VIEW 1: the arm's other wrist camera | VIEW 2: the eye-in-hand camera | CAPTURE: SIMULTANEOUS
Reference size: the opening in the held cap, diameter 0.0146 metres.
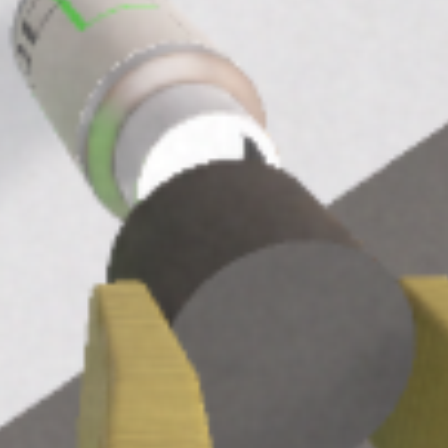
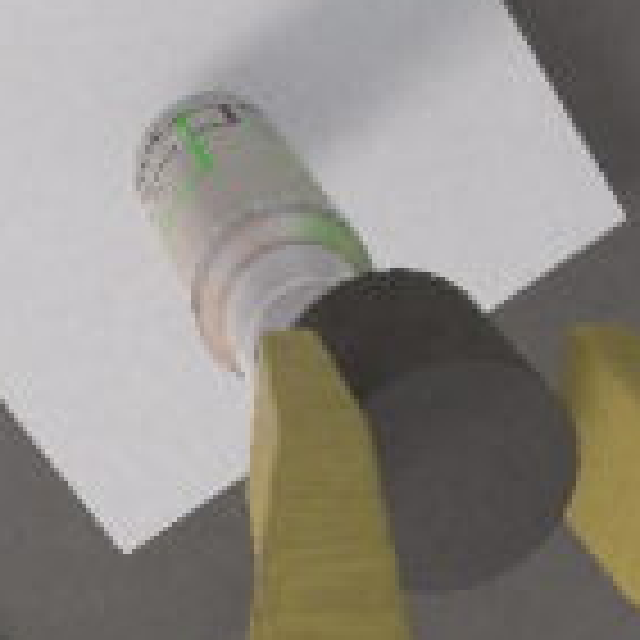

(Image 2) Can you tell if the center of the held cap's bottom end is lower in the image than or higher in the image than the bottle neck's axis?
Higher

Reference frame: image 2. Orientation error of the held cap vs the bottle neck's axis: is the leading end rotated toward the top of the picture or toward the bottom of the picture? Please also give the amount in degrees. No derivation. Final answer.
0 degrees

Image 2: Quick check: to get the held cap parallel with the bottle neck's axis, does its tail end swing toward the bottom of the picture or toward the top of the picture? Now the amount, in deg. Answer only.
0 degrees

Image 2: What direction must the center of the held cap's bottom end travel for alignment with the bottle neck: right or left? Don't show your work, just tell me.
Left

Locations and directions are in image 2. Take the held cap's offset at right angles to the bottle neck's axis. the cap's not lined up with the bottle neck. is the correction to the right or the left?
to the left
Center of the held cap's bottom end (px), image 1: (216, 267)
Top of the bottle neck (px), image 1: (208, 185)
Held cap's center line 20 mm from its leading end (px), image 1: (278, 352)
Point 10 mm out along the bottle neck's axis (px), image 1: (235, 218)
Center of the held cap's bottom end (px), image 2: (381, 376)
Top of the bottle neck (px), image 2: (314, 347)
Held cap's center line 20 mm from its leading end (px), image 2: (442, 468)
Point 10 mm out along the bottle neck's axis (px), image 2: (336, 384)
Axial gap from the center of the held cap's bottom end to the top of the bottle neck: 15 mm
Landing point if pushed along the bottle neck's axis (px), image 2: (344, 319)
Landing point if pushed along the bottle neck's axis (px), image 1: (178, 214)
